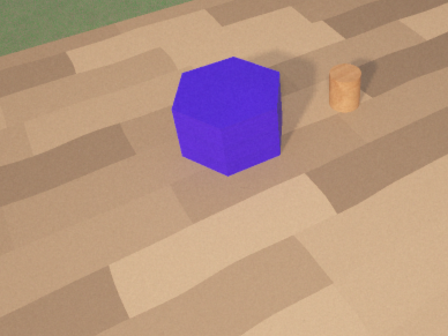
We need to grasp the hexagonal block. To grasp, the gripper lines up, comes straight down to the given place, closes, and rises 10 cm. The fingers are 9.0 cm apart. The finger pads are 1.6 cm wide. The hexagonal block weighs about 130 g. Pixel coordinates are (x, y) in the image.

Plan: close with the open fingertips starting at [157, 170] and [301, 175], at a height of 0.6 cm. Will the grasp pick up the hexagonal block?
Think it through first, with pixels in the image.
Way in: clear.
The fingers overlap it by 3.4 cm from their tips.
They only catch its edge, so the first finger pushes it aside.
Answer: No
